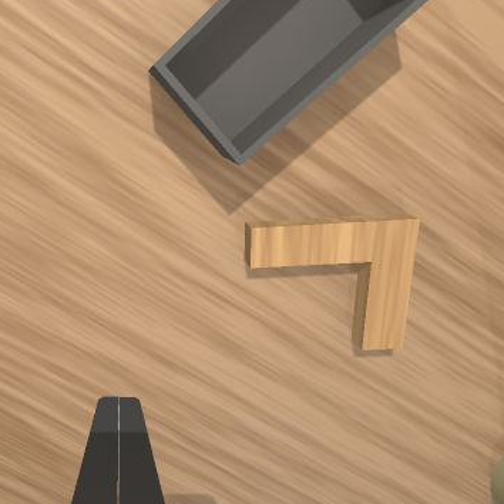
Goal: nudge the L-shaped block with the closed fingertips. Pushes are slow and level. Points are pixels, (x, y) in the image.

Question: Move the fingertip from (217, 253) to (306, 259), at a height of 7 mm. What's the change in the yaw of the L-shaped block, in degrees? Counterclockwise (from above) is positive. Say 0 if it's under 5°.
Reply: 0
